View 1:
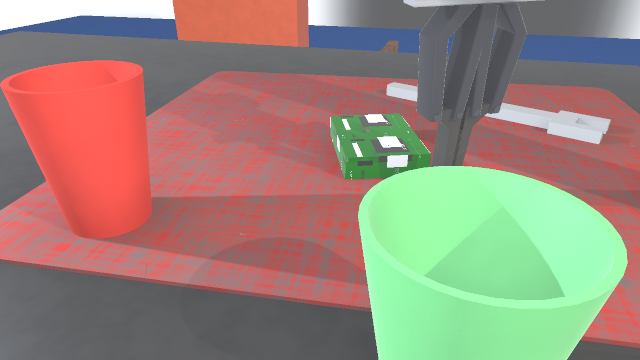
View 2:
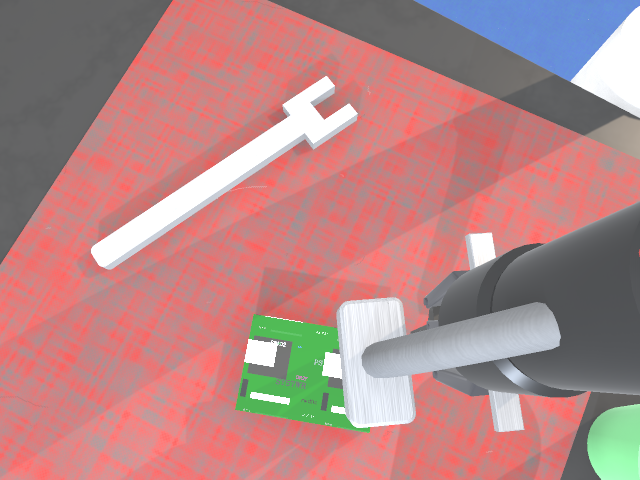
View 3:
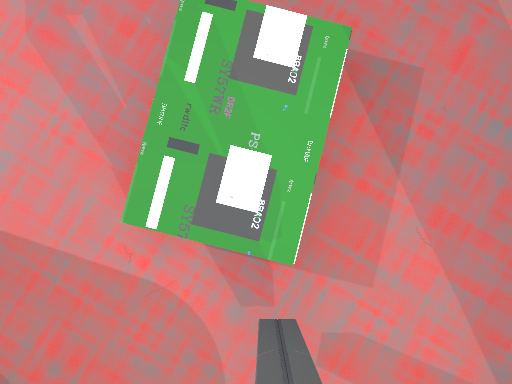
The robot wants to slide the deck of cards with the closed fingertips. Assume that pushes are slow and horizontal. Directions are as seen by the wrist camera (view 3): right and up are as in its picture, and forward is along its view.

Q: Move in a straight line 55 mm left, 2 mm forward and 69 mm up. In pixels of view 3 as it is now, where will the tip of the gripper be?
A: (129, 149)

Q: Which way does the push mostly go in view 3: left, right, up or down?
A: up

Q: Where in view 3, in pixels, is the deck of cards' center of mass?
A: (239, 128)

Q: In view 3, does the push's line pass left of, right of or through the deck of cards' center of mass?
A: Left of it

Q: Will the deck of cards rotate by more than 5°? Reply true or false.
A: true
